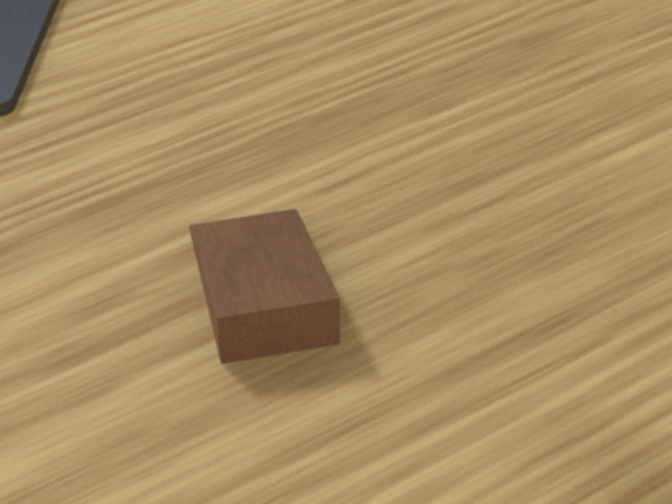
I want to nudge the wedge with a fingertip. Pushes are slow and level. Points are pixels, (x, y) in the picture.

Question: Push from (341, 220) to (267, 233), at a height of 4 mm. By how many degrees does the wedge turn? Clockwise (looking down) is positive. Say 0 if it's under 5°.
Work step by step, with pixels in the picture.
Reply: In the picture, it goes mostly left.
The center of mass is at (265, 287). Projected to the push's height, it's at (265, 295).
The push's line passes above the center of mass.
Pushing left, above the center of mass, turns it counterclockwise.
Answer: -20
